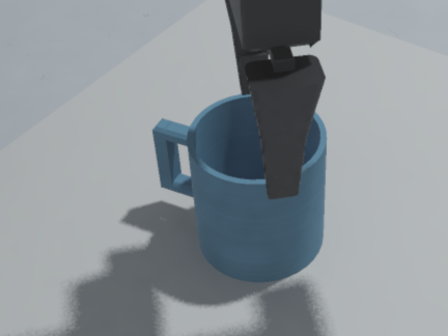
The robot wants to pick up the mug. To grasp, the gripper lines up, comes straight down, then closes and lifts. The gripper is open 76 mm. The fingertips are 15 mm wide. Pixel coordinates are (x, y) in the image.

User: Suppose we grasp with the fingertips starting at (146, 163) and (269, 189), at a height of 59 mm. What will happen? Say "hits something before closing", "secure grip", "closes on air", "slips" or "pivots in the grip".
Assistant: secure grip
